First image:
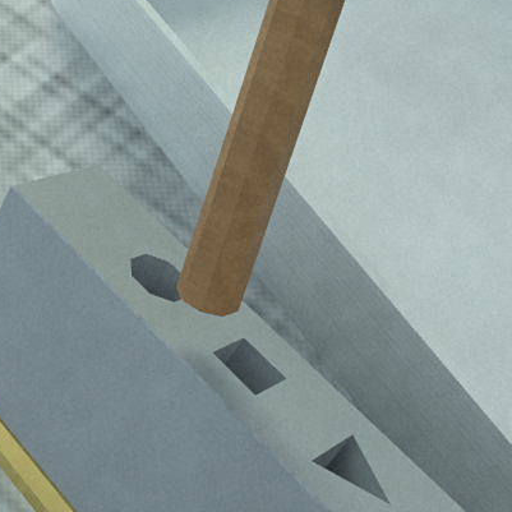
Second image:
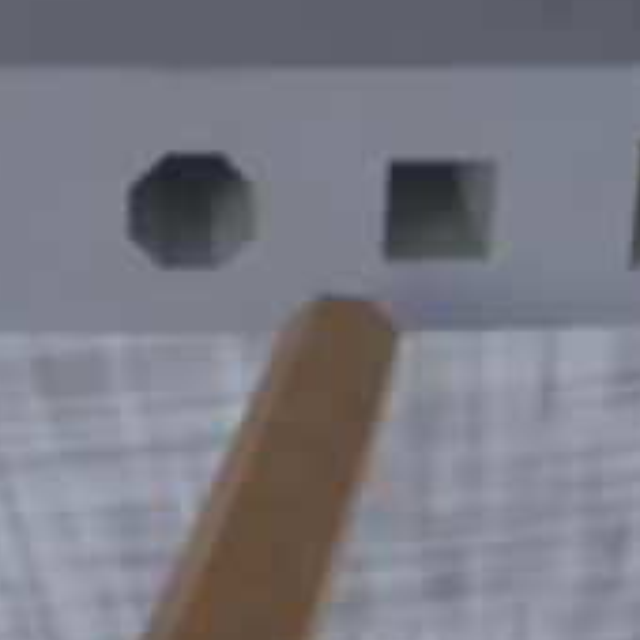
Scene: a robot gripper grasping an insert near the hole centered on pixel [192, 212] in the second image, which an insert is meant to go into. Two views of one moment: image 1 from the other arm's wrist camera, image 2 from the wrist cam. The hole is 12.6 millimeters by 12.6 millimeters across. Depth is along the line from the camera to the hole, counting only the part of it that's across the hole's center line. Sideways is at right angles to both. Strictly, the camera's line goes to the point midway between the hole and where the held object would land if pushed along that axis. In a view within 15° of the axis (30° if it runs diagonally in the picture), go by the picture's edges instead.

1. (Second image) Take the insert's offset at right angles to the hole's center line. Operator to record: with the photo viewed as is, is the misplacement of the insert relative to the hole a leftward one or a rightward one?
Rightward
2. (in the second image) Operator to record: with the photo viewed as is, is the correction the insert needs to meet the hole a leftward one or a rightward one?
Leftward
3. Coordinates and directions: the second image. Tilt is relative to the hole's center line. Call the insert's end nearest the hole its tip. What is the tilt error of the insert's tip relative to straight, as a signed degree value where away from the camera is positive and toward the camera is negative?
+7°
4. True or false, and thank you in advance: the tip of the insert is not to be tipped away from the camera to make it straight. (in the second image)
True
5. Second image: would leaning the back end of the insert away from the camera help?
yes
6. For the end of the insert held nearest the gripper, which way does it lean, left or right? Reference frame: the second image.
left
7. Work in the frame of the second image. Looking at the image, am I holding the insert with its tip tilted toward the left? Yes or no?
No
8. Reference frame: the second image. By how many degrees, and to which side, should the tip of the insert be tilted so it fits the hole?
14° to the left
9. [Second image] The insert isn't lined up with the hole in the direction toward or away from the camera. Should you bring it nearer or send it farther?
Nearer
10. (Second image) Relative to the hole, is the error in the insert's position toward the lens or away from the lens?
Away from the lens
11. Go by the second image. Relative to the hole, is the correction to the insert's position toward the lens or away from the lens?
Toward the lens
